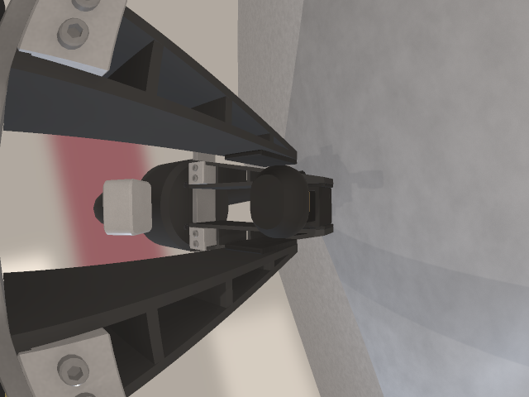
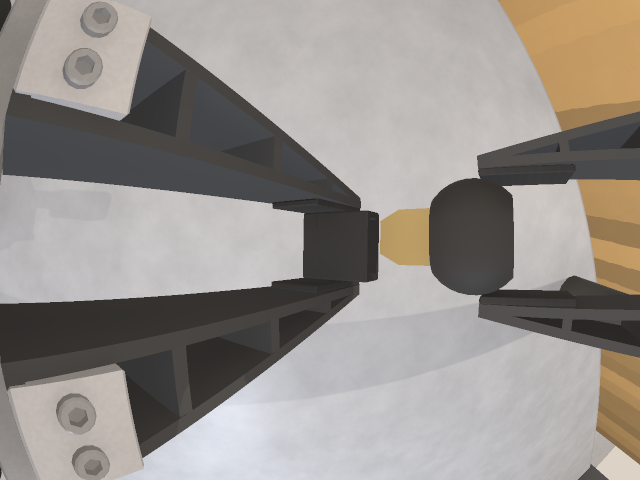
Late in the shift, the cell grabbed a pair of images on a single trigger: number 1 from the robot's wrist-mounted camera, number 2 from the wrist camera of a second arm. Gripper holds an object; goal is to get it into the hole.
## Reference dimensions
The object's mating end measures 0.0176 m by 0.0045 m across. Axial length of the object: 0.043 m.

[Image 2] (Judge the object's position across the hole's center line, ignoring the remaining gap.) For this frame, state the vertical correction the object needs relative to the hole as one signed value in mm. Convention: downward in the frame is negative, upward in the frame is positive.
-3 mm
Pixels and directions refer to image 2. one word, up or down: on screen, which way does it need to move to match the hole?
down
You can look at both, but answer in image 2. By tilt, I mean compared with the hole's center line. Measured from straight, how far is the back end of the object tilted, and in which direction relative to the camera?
2°, toward the camera
